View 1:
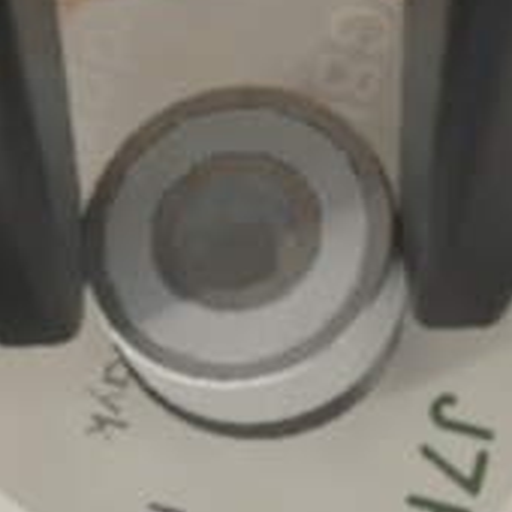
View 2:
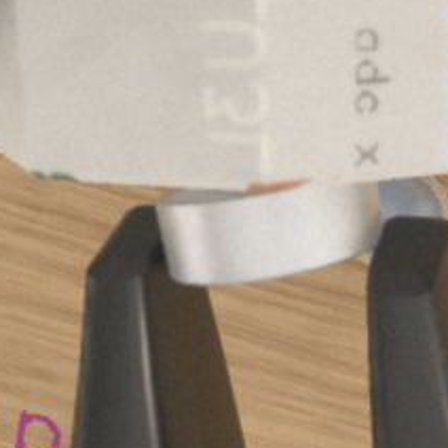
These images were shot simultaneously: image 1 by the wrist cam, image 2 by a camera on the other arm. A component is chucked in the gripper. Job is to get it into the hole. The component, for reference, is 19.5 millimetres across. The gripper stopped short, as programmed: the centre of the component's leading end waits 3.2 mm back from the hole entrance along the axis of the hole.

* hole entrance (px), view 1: (256, 296)
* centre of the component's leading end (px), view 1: (256, 277)
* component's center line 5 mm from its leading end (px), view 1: (241, 245)
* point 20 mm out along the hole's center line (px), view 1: (252, 153)
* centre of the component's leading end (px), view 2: (264, 179)
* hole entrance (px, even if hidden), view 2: (263, 143)
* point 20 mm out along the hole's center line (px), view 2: (269, 360)
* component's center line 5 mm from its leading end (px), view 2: (274, 235)
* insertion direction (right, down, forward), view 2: [-0.01, -0.95, -0.31]
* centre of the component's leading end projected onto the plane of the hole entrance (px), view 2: (263, 143)
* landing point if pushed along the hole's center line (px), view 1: (256, 296)

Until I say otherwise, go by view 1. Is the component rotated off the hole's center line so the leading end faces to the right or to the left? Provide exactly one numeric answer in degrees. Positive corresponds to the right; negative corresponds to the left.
9.8

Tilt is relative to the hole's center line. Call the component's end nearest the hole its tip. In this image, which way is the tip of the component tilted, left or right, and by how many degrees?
Right, 9.8 degrees
